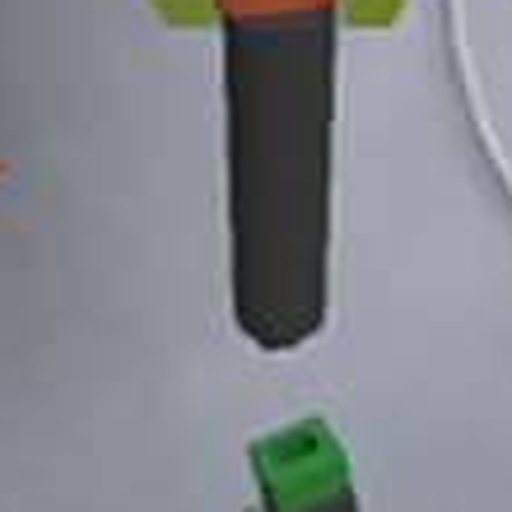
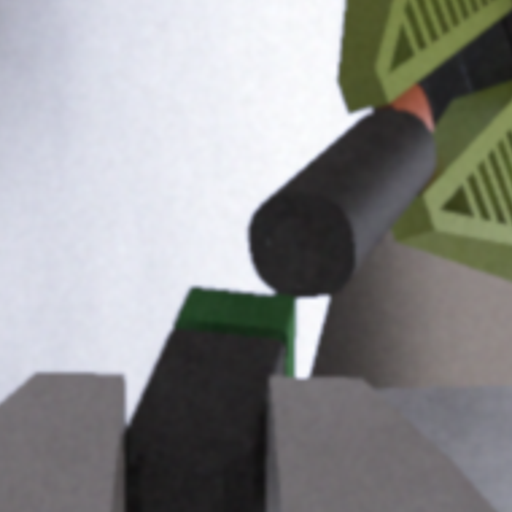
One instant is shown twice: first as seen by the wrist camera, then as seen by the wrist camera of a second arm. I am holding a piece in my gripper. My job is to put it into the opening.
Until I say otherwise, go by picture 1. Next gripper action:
Swing the piece's tail end 10 degrees left and 5 degrees away from the camera, pivoting on its leading end. Roll it 11 degrees counterclockwise, as seen from its tail end. Shift the piece 1.6 mm left and 0.5 mm away from the camera. Then push it straight in.

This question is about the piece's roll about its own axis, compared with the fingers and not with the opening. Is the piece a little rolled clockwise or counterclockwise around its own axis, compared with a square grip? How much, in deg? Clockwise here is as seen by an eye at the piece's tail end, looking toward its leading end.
counterclockwise, 14 degrees
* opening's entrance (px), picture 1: [295, 448]
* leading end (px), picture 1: [279, 339]
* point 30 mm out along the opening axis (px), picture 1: [249, 279]
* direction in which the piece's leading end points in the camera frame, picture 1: [0.00, 0.52, 0.85]
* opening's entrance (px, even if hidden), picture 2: [241, 348]
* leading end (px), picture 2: [286, 260]
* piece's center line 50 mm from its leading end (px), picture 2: [393, 149]
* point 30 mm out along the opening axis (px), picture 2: [292, 204]
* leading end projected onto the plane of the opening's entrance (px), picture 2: [252, 365]
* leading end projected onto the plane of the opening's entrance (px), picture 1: [307, 448]
